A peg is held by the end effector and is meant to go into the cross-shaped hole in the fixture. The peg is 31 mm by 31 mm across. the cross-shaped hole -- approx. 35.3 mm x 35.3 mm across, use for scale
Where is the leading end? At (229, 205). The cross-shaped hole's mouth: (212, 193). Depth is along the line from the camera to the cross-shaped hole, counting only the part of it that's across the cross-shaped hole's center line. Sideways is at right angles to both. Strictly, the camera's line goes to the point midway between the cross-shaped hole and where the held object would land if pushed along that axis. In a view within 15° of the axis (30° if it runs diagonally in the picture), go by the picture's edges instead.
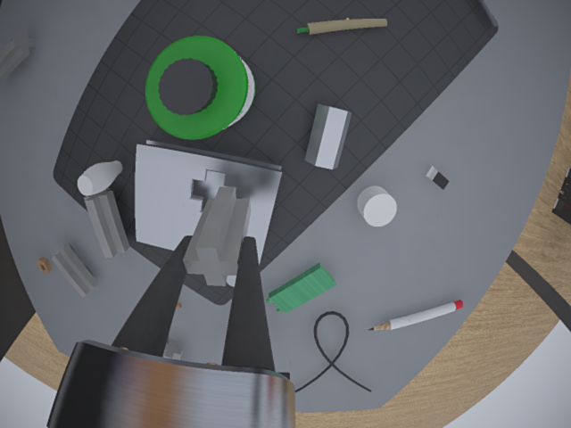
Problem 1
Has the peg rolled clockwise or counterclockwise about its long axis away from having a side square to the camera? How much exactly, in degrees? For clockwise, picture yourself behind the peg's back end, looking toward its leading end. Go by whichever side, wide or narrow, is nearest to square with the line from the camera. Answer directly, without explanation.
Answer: 21° counterclockwise
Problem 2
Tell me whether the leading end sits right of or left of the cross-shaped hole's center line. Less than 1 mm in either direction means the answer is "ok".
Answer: right
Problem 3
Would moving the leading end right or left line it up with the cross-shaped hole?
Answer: left
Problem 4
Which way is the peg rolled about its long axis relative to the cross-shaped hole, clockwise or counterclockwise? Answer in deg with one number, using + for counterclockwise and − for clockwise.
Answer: 14
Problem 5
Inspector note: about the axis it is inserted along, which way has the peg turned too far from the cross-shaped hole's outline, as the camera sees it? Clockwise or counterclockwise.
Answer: counterclockwise
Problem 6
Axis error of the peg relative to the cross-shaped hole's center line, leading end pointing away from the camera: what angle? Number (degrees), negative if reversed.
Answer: -10
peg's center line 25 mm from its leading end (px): (223, 226)
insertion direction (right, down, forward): [-0.03, -0.43, 0.90]
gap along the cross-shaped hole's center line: 14.3 mm
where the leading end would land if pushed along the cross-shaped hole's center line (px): (232, 197)
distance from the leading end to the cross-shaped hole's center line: 16.7 mm
